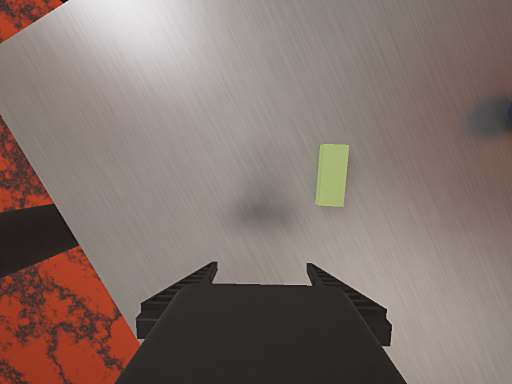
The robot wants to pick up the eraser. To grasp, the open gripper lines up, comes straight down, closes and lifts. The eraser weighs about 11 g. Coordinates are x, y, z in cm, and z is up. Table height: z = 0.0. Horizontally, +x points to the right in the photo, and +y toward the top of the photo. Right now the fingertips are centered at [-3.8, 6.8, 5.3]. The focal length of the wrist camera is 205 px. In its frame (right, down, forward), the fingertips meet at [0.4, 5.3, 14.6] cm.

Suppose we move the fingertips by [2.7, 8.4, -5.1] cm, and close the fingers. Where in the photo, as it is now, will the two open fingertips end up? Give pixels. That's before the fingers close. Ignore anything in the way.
[256, 152] and [326, 152]

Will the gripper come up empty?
Yes.
